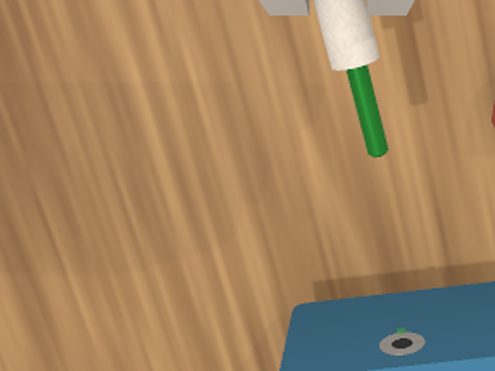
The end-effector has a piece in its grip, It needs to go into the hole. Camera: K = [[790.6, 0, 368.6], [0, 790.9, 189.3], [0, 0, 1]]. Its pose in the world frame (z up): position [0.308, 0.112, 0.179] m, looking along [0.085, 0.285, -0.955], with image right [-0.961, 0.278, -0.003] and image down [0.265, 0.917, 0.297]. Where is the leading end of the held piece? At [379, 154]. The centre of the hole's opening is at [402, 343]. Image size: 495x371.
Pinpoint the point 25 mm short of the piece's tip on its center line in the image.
[345, 23]
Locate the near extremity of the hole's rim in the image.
[402, 348]
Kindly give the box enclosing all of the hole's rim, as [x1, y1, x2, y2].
[391, 338, 412, 348]
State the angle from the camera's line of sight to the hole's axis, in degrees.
61.6°
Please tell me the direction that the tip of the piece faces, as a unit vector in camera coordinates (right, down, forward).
[0.24, 0.90, 0.37]
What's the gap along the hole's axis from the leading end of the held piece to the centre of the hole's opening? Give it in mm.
39.6 mm
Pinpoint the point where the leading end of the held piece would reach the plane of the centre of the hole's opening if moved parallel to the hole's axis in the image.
[402, 343]
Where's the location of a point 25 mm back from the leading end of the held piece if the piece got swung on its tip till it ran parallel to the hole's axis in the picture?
[361, 18]
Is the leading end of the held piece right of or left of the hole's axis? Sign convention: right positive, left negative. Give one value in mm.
0.1
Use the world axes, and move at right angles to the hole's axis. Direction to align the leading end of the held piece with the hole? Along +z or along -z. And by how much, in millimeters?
+z, 0.1 mm
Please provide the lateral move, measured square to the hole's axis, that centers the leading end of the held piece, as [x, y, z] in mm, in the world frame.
[0.1, 0.0, 0.1]
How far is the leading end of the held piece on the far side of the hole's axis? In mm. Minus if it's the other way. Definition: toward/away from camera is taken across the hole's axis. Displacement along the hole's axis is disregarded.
0.1
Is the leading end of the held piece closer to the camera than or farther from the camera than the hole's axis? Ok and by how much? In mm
Farther, 0.1 mm
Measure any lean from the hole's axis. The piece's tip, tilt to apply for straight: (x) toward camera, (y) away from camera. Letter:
x
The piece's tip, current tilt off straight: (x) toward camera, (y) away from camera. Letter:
y
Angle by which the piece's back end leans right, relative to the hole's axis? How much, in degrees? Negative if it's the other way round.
-6.7
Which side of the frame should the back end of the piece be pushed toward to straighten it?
Right
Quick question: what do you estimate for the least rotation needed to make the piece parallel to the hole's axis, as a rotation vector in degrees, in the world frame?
[5, -1, -7]
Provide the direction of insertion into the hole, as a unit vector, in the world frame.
[0.16, 0.99, 0.00]
